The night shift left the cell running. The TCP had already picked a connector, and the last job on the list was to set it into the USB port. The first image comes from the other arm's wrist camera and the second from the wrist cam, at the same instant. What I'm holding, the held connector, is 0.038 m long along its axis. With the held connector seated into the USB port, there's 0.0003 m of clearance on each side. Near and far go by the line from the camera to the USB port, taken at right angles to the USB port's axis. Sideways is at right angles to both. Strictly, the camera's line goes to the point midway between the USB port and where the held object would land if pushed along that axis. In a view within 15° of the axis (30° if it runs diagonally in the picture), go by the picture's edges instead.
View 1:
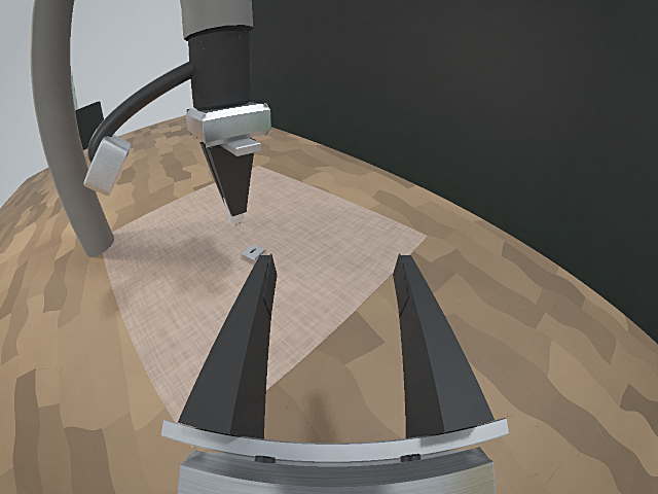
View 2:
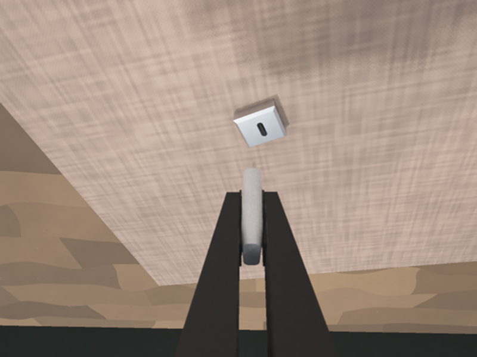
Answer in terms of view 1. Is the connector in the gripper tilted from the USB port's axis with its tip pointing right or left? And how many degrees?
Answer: right, 1 degree

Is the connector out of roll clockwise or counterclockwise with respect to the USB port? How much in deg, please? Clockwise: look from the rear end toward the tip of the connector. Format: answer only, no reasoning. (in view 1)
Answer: clockwise, 23 degrees

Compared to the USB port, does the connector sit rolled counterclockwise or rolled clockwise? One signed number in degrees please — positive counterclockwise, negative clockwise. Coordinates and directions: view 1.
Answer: -23

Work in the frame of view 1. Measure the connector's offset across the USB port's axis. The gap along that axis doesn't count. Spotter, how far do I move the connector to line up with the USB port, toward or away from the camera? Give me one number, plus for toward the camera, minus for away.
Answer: -8.2 mm
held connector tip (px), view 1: x=238, y=225
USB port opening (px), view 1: x=252, y=250
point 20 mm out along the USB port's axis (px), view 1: x=249, y=236
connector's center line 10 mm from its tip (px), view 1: x=236, y=217
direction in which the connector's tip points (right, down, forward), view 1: [0.01, 0.77, 0.63]
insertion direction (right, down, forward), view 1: [0.00, 0.79, 0.61]
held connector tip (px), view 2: x=252, y=169
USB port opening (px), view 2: x=262, y=129
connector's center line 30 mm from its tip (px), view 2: x=251, y=232
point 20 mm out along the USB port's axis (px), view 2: x=263, y=156
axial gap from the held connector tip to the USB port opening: 40.5 mm
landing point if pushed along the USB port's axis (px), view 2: x=252, y=109
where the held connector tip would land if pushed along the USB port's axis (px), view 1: x=245, y=257

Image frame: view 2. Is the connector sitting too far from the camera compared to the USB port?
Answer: No
